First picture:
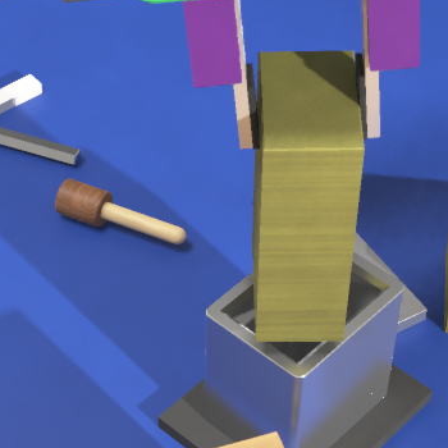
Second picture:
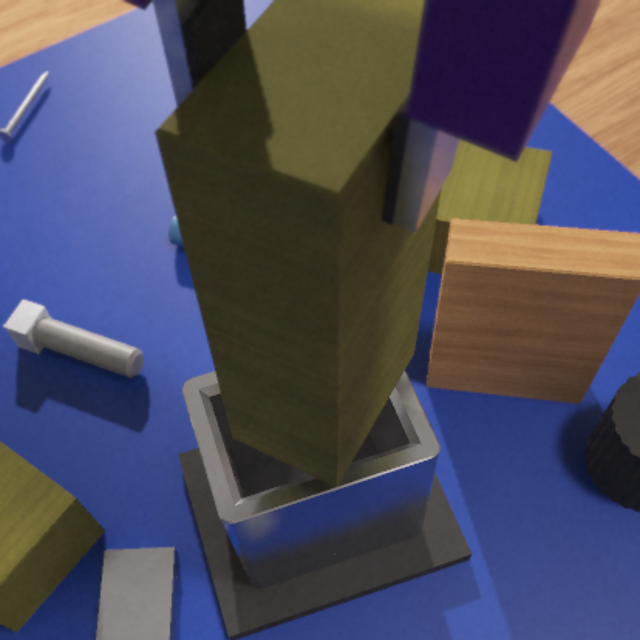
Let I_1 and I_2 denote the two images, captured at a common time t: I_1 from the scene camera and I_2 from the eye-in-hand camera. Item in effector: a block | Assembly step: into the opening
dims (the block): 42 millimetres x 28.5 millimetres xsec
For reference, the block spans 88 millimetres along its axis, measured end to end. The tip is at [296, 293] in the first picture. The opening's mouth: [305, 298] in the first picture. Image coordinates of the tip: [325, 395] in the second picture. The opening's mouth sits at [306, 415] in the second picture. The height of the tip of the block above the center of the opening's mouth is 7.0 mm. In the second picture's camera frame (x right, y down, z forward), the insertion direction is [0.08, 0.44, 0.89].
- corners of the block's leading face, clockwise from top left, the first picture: [253, 247], [333, 246], [341, 341], [257, 341]
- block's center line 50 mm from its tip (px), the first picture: [303, 189]
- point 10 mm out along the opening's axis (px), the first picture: [307, 278]
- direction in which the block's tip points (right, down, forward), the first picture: [0.04, 0.64, 0.77]
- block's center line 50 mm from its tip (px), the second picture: [322, 255]
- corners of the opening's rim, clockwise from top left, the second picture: [207, 393], [367, 342], [410, 439], [239, 495]
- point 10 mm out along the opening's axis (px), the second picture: [303, 396]
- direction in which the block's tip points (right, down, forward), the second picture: [0.05, 0.47, 0.88]
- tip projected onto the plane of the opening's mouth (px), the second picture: [326, 409]
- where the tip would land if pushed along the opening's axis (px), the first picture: [295, 306]

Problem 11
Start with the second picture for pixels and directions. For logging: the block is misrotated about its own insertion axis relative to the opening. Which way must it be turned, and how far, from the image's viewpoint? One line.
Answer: clockwise 43 degrees

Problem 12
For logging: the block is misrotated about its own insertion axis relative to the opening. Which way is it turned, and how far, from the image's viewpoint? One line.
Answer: counterclockwise 43 degrees

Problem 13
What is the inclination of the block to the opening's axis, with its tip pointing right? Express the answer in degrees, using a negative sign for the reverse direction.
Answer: -2

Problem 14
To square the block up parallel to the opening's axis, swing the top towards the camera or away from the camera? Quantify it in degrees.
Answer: towards, 1°

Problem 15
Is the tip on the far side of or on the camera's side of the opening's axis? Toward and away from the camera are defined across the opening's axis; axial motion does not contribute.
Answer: far side

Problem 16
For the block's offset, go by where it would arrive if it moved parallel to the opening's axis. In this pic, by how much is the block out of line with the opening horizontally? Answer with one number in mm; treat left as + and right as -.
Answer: -5.3 mm

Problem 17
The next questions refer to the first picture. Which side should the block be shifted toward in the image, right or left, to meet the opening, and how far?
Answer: Right, 3.3 mm

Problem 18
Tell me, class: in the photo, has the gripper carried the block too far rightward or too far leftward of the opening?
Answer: It has carried it too far leftward.
